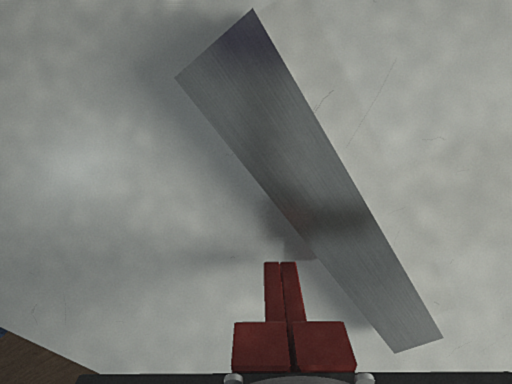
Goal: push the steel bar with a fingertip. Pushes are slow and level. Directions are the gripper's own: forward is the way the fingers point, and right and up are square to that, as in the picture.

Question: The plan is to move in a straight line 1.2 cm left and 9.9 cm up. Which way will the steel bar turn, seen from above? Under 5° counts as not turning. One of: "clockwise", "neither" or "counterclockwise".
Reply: clockwise

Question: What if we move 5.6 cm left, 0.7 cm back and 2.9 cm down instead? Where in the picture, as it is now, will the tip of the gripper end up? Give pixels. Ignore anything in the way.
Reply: (172, 322)

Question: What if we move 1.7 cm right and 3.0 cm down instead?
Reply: (309, 310)

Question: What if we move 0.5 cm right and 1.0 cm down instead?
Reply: (288, 286)
